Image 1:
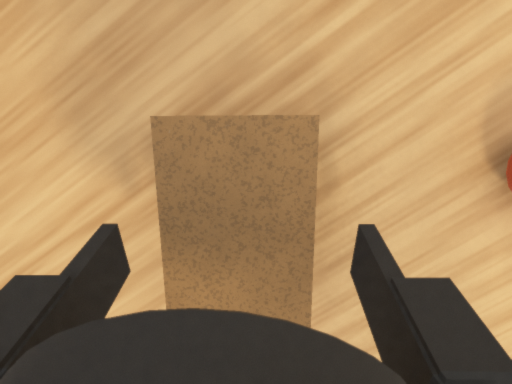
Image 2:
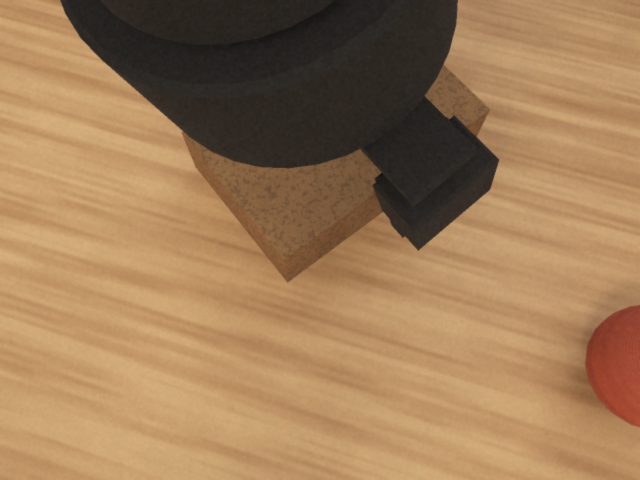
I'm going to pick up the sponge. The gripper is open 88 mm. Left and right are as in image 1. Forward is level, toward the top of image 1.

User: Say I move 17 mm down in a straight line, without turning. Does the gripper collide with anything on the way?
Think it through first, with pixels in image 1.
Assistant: Path of the gripper's tip: [238, 247] to [241, 231]
Height above the table: 33 mm to 16 mm
Nothing is in the way.
Answer: No.
